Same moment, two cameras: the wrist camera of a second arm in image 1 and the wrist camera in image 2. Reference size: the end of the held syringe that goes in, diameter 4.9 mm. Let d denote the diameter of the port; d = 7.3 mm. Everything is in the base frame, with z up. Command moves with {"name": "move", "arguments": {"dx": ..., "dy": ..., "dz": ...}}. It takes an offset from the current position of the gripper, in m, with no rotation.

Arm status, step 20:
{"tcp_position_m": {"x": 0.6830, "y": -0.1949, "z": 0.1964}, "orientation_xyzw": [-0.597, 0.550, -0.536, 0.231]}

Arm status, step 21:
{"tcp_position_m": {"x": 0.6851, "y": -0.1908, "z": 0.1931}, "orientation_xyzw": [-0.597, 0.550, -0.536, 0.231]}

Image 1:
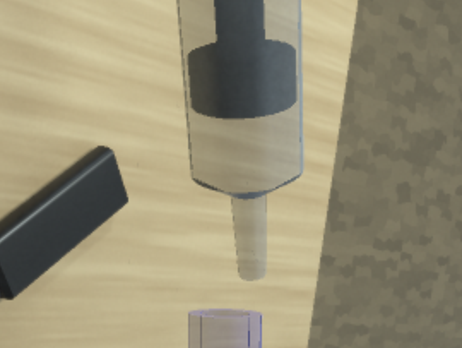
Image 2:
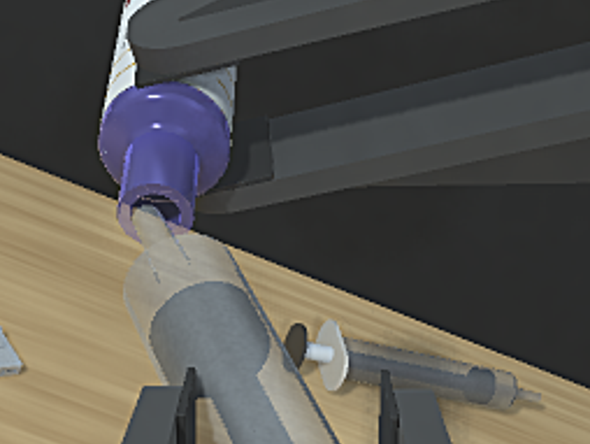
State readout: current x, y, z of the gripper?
{"x": 0.6851, "y": -0.1908, "z": 0.1931}

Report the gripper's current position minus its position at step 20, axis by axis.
{"x": 0.0021, "y": 0.0041, "z": -0.0033}
